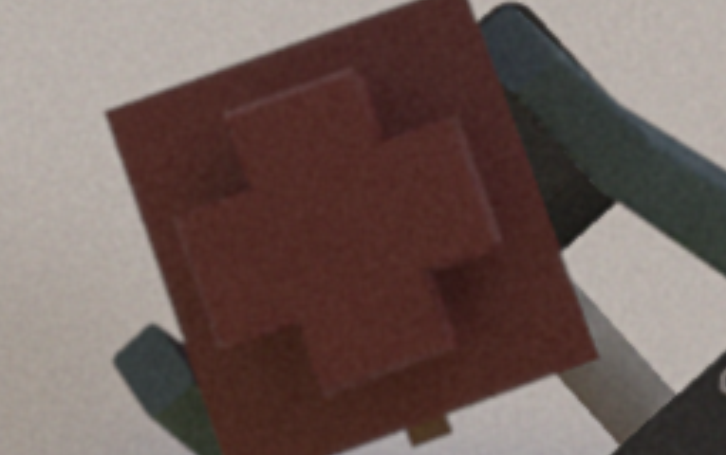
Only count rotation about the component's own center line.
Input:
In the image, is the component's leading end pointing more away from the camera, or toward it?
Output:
toward
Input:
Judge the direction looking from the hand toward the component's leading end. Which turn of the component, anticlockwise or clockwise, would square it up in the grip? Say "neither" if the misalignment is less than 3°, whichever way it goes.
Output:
clockwise
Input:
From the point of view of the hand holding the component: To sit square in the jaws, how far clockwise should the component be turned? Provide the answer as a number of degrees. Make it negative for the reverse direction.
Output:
22
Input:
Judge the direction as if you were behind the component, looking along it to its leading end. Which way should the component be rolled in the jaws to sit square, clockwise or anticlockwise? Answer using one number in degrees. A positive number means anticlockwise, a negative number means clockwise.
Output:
-22
